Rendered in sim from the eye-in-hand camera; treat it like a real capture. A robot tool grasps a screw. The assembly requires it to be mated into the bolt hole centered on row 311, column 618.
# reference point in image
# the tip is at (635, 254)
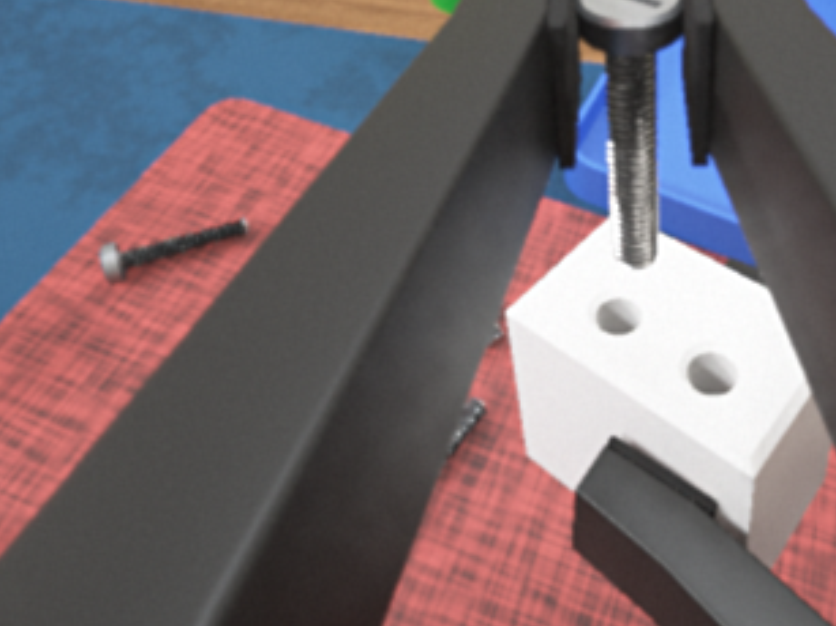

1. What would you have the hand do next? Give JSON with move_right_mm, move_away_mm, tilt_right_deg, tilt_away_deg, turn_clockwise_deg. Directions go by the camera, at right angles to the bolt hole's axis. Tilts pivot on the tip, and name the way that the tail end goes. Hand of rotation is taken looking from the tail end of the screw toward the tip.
{"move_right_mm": -3.4, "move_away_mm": 7.1, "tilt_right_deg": 0, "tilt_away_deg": 0, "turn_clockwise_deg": 0}
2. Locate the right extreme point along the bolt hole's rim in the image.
(643, 310)
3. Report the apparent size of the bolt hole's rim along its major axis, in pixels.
49 px
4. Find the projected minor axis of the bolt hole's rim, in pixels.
39 px
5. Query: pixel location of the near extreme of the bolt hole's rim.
(619, 331)
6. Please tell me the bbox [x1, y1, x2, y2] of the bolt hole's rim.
[594, 292, 643, 331]
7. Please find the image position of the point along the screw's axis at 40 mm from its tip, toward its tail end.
(631, 54)
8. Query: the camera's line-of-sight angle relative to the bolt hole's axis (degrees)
41°
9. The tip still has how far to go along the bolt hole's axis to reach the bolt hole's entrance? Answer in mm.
22.1 mm
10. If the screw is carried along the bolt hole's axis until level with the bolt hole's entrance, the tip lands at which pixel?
(637, 341)
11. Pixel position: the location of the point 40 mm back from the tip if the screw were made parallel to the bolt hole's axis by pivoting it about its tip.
(630, 55)
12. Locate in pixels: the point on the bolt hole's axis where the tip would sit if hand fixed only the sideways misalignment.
(614, 225)
